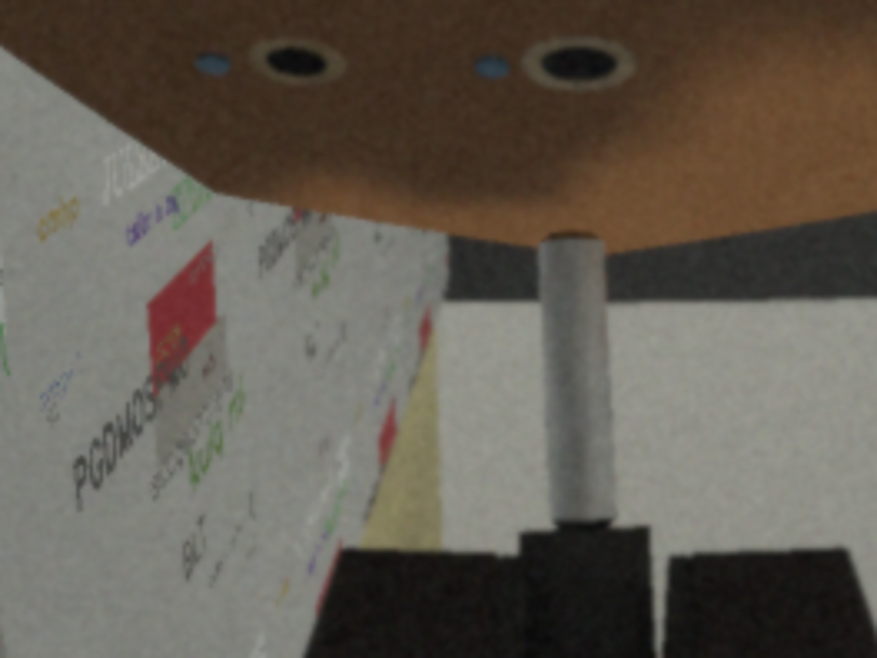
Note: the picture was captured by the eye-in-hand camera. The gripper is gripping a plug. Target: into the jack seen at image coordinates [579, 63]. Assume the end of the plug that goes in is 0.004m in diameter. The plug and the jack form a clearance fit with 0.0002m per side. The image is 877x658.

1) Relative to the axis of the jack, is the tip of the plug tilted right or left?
Left
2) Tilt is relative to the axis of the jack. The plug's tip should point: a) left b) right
b
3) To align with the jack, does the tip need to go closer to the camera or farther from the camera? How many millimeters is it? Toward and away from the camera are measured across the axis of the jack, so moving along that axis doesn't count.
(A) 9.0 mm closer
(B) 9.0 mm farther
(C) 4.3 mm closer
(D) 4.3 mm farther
A
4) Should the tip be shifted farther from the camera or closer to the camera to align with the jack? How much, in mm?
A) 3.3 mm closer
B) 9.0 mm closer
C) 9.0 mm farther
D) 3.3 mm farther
B
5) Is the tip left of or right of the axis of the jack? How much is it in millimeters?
Left, 0.4 mm
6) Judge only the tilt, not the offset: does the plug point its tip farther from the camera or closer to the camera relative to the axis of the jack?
Closer
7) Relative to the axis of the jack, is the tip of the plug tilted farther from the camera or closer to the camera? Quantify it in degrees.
Closer, 11°
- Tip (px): (570, 234)
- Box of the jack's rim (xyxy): [540, 45, 617, 81]
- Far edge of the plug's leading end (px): (570, 238)
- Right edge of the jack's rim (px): (617, 64)
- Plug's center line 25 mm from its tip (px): (589, 644)
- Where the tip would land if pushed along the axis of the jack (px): (571, 130)
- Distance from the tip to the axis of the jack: 9.1 mm
